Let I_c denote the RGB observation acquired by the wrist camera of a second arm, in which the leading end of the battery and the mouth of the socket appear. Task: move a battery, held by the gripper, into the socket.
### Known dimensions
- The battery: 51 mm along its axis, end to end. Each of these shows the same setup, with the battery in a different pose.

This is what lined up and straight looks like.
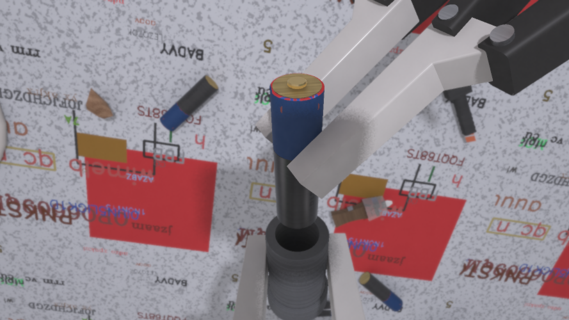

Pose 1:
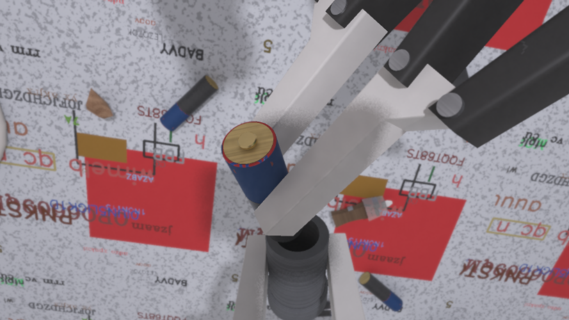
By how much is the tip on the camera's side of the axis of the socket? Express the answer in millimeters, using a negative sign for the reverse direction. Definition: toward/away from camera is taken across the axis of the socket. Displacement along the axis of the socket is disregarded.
-0.8

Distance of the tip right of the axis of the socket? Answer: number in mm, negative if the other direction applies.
-4.5

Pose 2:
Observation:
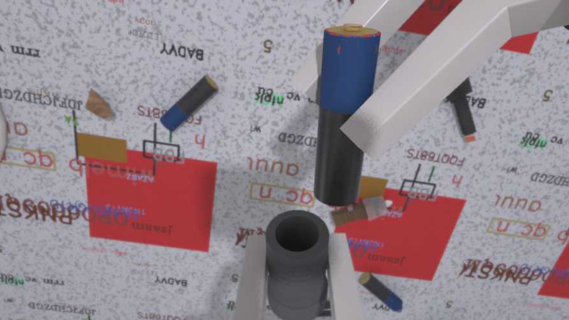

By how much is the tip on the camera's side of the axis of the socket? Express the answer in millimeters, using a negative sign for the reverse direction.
2.0

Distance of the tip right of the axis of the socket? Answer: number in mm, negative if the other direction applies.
12.5

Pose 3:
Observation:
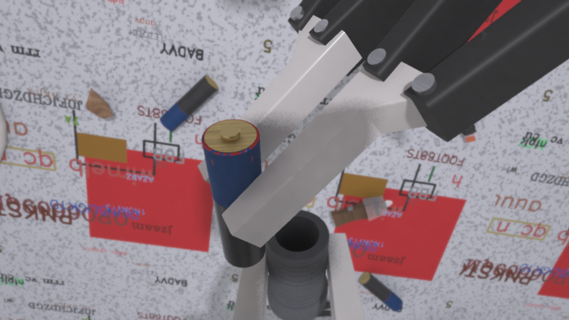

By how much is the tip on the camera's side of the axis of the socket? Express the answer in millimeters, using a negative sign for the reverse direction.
8.2

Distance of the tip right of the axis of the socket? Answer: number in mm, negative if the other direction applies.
-18.9

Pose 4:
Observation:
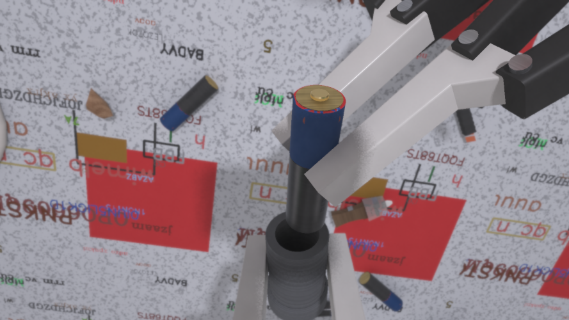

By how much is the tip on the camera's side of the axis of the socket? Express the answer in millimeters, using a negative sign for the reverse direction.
-1.5

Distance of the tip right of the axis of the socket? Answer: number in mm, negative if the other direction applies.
2.9

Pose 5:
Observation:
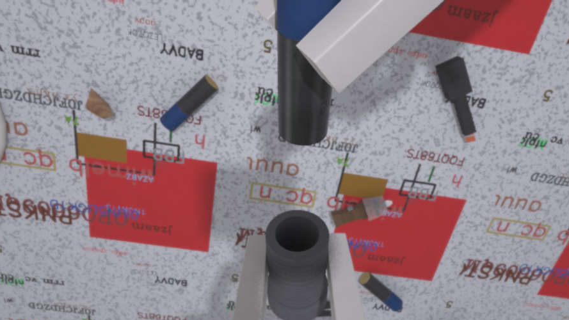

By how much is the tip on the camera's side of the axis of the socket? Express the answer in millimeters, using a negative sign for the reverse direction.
-1.1

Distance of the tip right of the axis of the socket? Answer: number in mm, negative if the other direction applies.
1.6

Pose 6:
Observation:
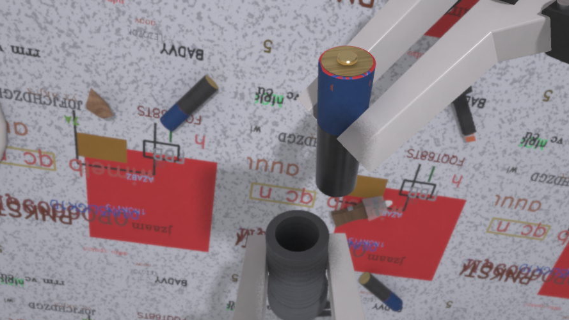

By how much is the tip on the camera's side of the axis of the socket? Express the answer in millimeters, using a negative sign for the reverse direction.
-10.0

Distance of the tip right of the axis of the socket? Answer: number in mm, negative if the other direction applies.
13.0

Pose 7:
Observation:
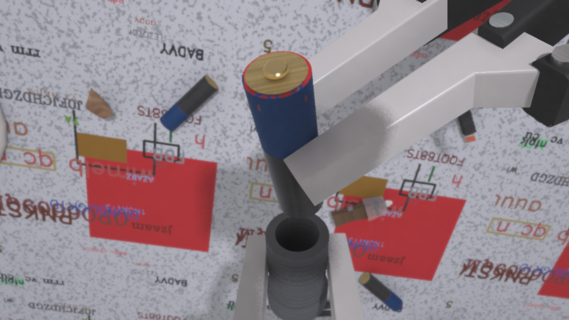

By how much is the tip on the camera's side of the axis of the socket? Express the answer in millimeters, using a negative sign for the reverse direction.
6.2

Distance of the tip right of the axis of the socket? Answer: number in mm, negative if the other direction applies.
1.3
